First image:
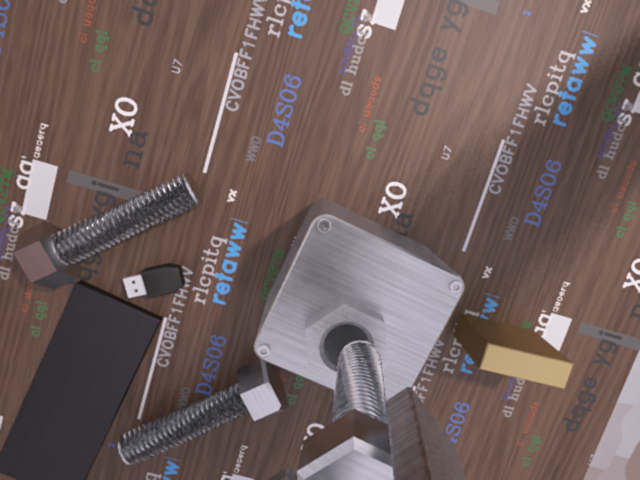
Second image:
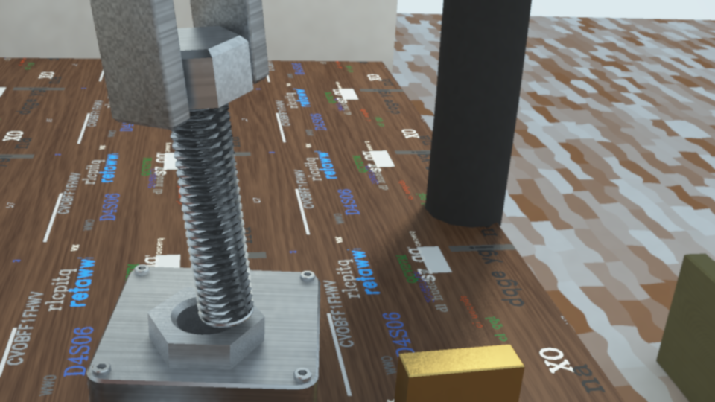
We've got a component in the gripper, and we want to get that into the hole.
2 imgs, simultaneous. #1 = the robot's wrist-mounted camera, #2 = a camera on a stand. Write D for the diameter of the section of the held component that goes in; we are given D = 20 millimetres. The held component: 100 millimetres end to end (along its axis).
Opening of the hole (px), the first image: [346, 347]
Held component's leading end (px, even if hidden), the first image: [360, 360]
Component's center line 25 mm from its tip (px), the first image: [360, 383]
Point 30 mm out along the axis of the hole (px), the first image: [352, 377]
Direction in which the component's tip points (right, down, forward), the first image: [0.06, -0.14, 0.99]
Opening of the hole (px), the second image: [206, 314]
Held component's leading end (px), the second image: [227, 313]
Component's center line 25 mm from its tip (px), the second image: [218, 252]
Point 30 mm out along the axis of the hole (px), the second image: [204, 241]
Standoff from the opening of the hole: 2 mm
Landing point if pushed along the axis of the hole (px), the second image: [227, 318]
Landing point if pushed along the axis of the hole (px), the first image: [359, 358]

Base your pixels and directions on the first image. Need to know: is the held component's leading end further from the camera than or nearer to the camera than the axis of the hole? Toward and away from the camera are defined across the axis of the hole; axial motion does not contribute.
Further

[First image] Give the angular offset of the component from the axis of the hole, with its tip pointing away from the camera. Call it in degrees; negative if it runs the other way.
3
